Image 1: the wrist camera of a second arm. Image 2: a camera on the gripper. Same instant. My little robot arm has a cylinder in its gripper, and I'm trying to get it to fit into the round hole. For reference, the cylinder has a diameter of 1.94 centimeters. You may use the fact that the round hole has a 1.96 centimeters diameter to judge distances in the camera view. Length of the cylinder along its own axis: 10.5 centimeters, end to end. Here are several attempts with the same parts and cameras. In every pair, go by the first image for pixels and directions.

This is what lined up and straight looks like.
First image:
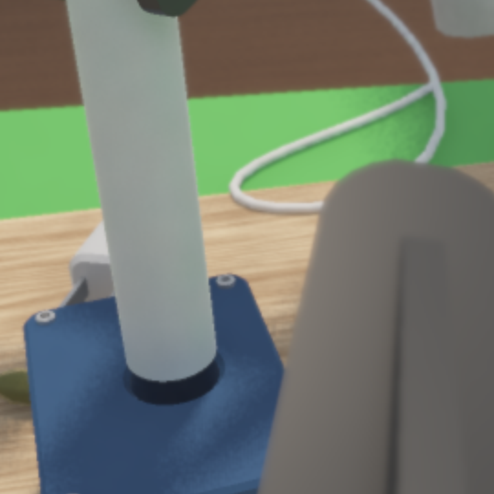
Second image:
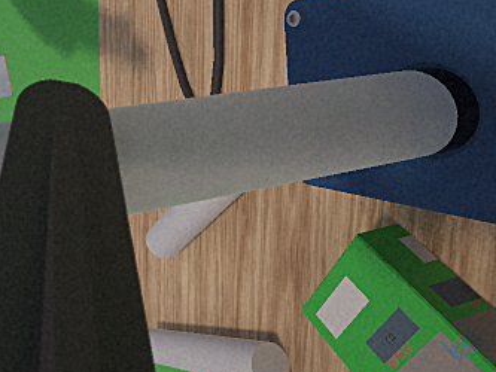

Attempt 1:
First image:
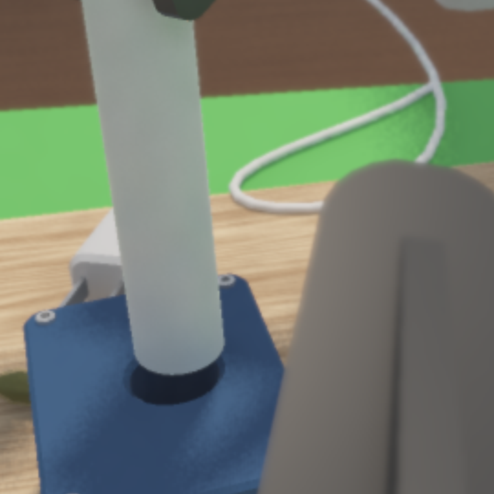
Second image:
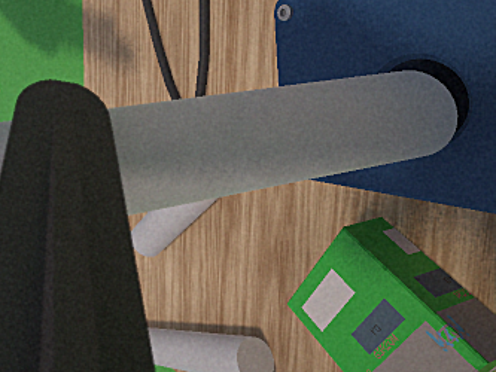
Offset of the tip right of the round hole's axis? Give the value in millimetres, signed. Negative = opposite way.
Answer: 1.9
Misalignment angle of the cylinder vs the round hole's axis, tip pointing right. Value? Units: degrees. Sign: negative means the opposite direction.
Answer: -1
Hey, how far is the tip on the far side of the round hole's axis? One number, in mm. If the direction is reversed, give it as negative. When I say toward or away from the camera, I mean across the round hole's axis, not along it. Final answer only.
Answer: 2.0
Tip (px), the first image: (179, 345)
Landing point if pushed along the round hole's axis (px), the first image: (182, 365)
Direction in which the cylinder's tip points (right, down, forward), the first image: [0.03, 0.86, 0.52]

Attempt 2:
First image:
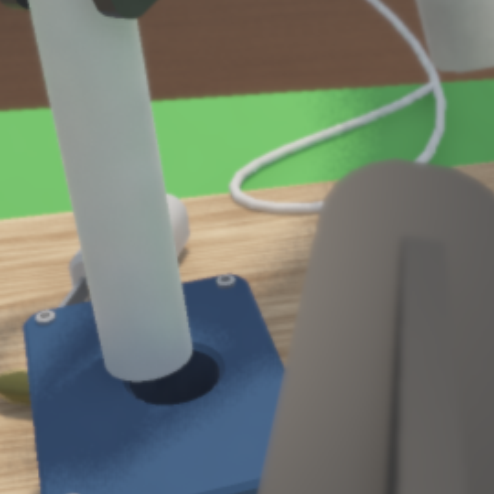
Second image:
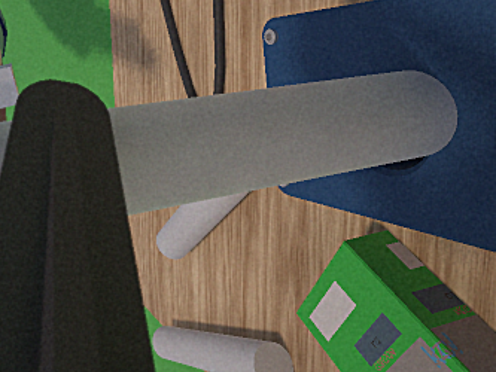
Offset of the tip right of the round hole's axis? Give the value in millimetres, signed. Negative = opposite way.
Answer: -4.9
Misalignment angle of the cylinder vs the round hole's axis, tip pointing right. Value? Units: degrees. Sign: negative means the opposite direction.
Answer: 2
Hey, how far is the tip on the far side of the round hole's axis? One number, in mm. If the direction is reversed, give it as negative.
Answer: 6.5
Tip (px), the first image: (148, 355)
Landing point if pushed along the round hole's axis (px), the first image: (149, 358)
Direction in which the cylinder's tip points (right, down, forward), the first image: [0.09, 0.90, 0.43]

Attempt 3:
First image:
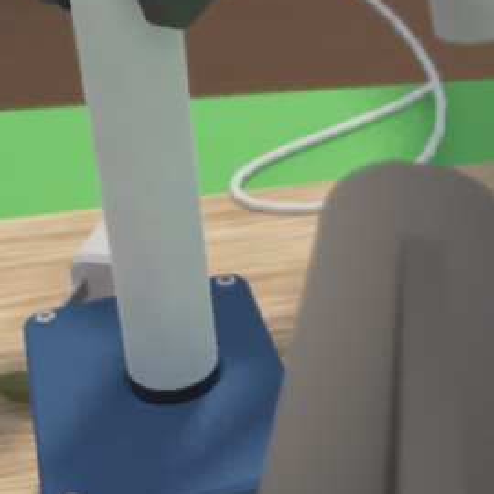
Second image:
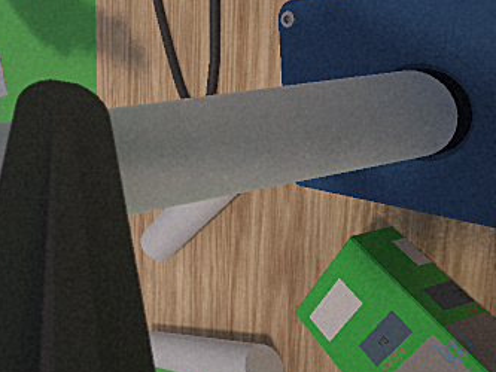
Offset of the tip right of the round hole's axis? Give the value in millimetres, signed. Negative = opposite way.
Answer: 0.0
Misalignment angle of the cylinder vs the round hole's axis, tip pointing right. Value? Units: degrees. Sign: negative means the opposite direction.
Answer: 0
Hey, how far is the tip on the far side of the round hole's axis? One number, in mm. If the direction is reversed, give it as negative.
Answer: 0.0
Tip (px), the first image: (172, 361)
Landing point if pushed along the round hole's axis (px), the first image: (174, 372)
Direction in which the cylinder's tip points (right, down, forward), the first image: [0.04, 0.88, 0.48]
